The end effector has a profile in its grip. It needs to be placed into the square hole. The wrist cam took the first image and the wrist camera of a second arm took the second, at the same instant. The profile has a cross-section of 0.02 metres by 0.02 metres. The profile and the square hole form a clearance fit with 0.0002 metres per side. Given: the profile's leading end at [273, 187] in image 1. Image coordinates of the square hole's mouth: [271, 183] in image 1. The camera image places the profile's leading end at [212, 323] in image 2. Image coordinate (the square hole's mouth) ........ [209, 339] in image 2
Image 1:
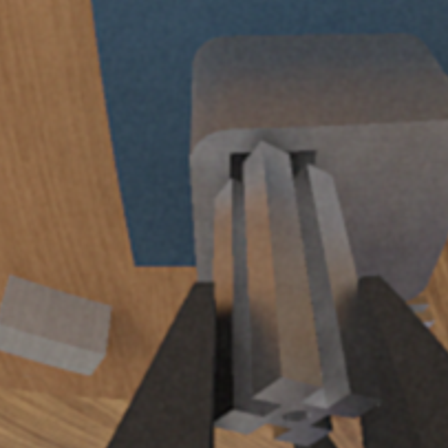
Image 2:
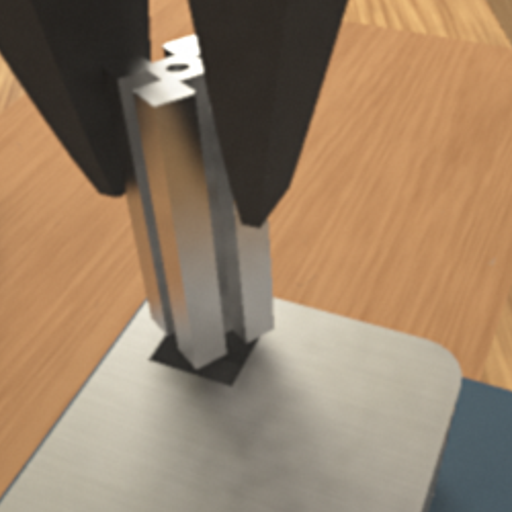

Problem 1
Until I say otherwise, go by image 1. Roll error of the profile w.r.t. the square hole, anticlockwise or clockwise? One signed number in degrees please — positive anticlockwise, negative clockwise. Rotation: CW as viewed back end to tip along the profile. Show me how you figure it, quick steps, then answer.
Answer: Across its tip, its midline runs from [237, 170] to [307, 203]
Matched to the square hole, that would run from [230, 188] to [315, 186]
So it's rolled about 32° clockwise
So: -32
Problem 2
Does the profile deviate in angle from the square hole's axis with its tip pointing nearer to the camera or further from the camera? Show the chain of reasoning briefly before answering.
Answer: If it were straight, the profile would be seen about 45° from end-on
It's seen about 40° from end-on
Its back end leans 45 - 40 = 5° nearer to the camera, so its tip points further from the camera
So: Further
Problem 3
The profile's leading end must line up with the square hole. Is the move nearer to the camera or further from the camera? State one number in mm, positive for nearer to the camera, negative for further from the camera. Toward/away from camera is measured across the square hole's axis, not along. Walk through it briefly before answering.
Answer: Image 1: tip at [273, 187], square hole at [271, 183]
Image 2: tip at [212, 323], square hole at [209, 339]
Let g be the gap along the axis, d the offset away from image 1's camera, and s the offset to the right in image 1
s ≈ 0.3 mm
In image 1 it looks 1.2 mm out along the axis: 0.7 g + 0.71 d = 1.2
In image 2 it looks 3.5 mm out along the axis: 0.66 g - 0.68 d - 0.3 s = 3.5
Solving: g = 3.6 mm, d = -1.8 mm
So: -1.8
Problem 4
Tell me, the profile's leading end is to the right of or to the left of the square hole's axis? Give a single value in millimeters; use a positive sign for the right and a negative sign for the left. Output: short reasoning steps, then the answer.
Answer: Tip at [273, 187], square hole at [271, 183]
Gap along the axis ≈ 3.6 mm
Pushed straight in, it lands at [271, 177]
Its miss has a component of 1.3 px to the right
Scale that way ≈ 4.13 px/mm
Offset = 1.3 / 4.13 = 0.3 mm
So: +0.3
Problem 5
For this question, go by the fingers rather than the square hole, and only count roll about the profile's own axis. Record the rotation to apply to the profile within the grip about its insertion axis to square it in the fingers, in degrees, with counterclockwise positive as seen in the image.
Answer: +32°
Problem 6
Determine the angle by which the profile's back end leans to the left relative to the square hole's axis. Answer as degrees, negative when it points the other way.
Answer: +1
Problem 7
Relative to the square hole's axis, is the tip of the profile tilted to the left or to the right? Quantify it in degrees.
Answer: Right, 1 deg
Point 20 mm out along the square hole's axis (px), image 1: [280, 246]
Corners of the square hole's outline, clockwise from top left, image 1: [229, 152], [316, 149], [308, 209], [229, 212]
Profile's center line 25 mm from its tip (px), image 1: [281, 266]
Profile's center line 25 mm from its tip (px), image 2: [199, 231]
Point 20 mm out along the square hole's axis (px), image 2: [199, 275]
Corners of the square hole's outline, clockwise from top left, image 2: [189, 297], [269, 320], [232, 386], [147, 360]
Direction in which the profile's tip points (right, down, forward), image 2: [0.05, 0.73, 0.68]
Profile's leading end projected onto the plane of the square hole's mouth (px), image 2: [213, 334]
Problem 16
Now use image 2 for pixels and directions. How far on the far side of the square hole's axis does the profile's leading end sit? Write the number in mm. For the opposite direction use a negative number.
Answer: +1.6
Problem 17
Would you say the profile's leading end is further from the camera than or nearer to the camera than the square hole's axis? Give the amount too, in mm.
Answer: Further, 1.6 mm
